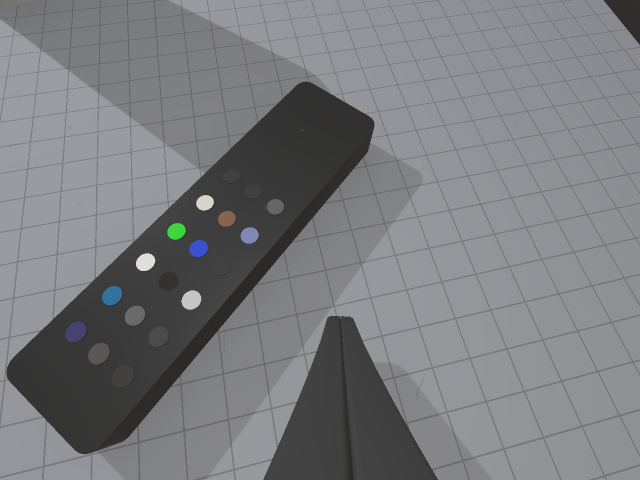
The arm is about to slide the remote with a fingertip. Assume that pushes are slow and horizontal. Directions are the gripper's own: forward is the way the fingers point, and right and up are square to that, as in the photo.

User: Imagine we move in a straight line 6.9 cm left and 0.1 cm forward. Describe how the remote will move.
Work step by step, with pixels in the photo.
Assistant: The push goes from (339, 319) to (154, 309).
In the photo, it goes mostly left.
The center of mass is at (225, 234). Projected to the push's height, it's at (223, 230).
The push's line passes below the center of mass.
Pushing left, below the center of mass, turns it clockwise.
Answer: It slides, and turns clockwise by about 15° (seen from above).
